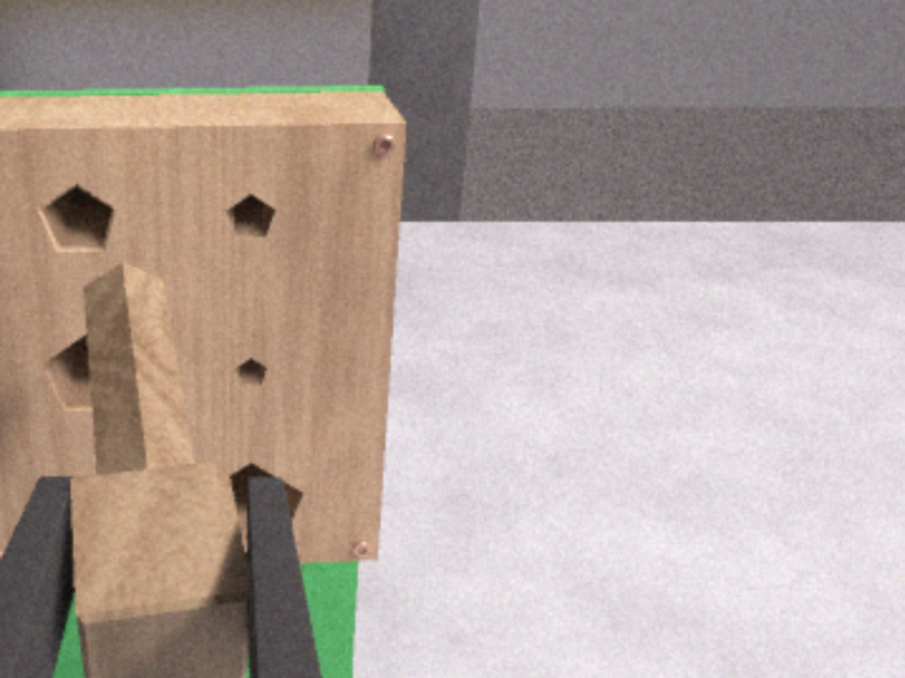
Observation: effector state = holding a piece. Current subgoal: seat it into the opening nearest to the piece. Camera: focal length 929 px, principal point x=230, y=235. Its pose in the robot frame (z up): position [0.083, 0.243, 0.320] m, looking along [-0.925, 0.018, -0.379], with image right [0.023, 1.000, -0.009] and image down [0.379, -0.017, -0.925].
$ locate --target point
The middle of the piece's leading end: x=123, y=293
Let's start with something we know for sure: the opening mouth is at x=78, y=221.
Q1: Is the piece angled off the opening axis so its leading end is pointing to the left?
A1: Yes
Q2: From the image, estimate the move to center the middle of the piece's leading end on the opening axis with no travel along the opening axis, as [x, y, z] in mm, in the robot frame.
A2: [0.1, -15.5, -0.4]
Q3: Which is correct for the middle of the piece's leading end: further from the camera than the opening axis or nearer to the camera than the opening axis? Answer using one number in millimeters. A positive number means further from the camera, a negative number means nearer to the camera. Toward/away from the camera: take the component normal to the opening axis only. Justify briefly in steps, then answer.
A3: Leading end at x=123, y=293, opening at x=78, y=221
Gap along the axis ≈ 45.0 mm
Pushed straight in, it lands at x=137, y=218
Its miss has a component of 16.9 px nearer to the camera
Scale that way ≈ 3.53 px/mm
Offset = 16.9 / 3.53 = 4.8 mm
=> -4.8
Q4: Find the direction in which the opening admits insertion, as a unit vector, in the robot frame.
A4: [-1.00, -0.01, 0.00]
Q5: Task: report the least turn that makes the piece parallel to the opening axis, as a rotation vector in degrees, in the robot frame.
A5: [0, -16, -8]
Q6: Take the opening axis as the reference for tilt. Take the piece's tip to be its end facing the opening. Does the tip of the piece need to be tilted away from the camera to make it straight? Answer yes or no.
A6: yes
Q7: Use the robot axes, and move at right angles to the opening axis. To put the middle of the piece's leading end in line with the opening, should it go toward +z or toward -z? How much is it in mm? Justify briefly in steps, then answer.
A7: Move to the right ≈ -14.7 mm, along [-0.01, 0.96, -0.29]
Move further from the camera ≈ 4.8 mm, along [0.00, -0.29, -0.96]
z: -14.7 × -0.29 + 4.8 × -0.96 = -0.3 mm
=> -z, 0.3 mm
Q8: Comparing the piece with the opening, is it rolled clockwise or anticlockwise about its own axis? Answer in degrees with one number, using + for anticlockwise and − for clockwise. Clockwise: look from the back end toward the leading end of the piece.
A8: -1
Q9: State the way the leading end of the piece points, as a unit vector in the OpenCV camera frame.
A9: [-0.17, -0.61, 0.78]
